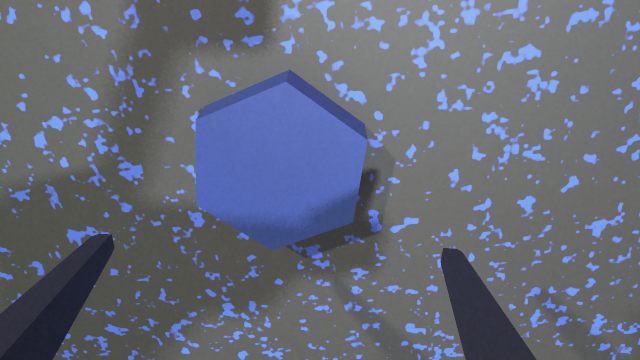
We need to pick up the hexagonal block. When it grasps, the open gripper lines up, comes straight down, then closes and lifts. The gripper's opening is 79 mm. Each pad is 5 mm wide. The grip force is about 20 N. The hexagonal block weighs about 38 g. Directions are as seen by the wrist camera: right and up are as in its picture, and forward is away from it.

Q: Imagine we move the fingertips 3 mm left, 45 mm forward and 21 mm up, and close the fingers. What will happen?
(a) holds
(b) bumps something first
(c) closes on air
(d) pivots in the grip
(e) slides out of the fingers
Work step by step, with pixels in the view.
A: Open fingertips: (163, 162) and (397, 172)
Their height above the table: 20 mm
Way in: clear.
Between the pads: nothing. They close 5 mm short of it.
Answer: c

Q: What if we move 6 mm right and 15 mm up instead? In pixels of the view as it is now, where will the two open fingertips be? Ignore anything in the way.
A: (139, 177) and (468, 191)

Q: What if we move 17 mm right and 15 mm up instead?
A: (183, 177) and (512, 190)

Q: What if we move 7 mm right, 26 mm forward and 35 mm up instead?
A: (175, 111) and (441, 122)
